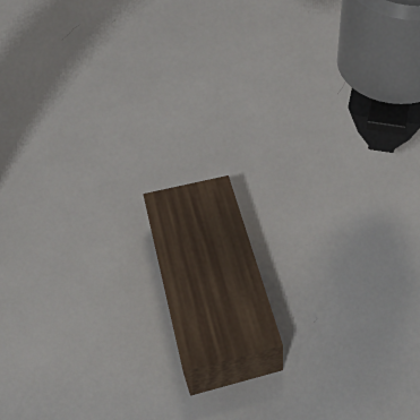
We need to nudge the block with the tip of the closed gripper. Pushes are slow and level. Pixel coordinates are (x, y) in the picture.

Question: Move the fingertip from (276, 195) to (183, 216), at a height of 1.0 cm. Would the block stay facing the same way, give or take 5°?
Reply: No
